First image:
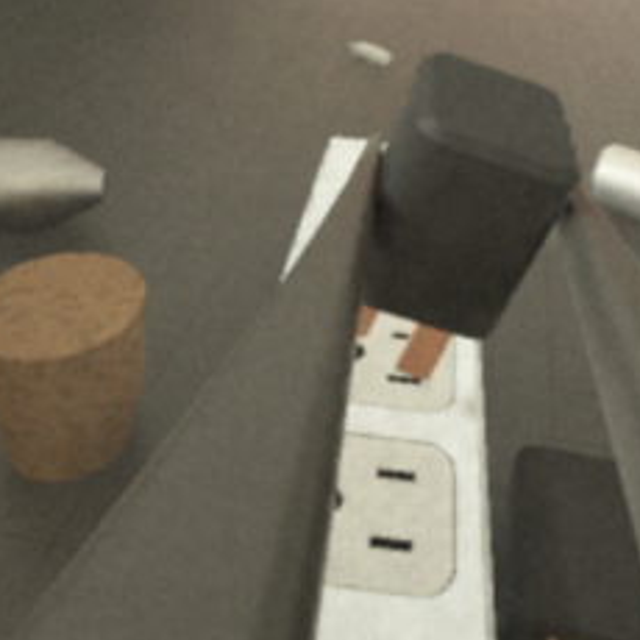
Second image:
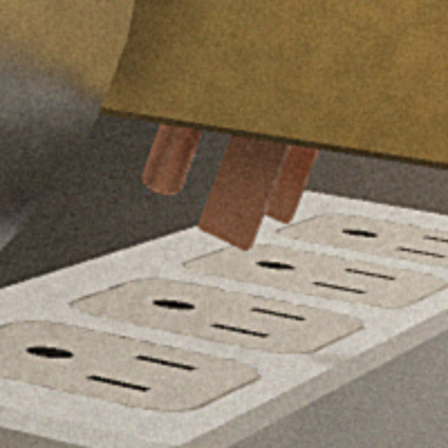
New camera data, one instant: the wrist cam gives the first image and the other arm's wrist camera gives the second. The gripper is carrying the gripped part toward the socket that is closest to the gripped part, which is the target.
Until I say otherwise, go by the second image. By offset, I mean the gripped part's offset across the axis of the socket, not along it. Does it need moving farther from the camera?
Yes.
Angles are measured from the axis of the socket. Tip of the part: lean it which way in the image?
Right
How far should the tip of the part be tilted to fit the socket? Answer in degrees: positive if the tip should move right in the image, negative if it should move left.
+12.0°
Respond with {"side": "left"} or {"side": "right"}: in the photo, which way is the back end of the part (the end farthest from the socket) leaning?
{"side": "right"}
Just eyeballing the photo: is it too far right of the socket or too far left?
It's too far left.
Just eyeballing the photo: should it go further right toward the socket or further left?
It should go further right.
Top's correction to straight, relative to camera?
11.3° away from the camera.
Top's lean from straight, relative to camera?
11.3° toward the camera.
